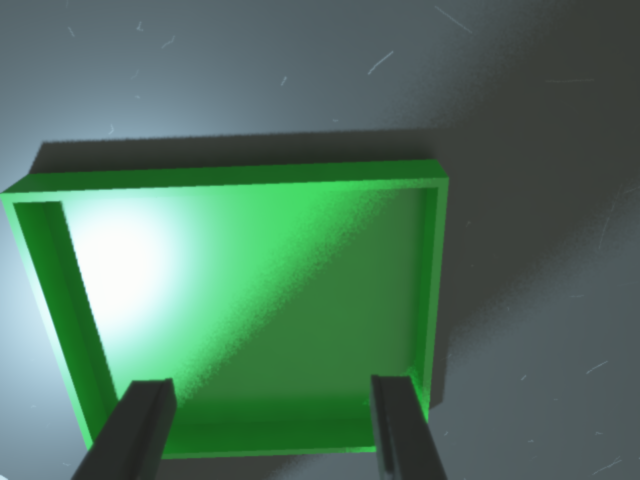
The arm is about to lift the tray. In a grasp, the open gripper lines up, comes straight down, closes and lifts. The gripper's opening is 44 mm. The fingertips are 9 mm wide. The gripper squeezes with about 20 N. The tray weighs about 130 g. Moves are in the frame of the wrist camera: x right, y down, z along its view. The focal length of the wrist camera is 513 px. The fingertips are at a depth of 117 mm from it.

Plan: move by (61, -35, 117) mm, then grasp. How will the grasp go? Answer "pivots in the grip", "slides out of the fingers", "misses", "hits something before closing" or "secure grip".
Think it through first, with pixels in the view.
Open fingertips: (381, 237) and (478, 236)
Their height above the table: 14 mm
Way in: clear.
The fingers overlap it by 10 mm from their tips.
Width at the pads: 3 mm
Once gripped, the pads press on it head-on.
Weight: about 130 g
Center of mass: (247, 319), 102 mm horizontally from the middle of where it's gripped
The pads can hold that.
Answer: secure grip

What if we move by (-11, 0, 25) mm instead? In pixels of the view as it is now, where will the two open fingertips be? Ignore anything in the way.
(161, 363) and (320, 361)

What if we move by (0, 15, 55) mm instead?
(222, 388) and (353, 386)
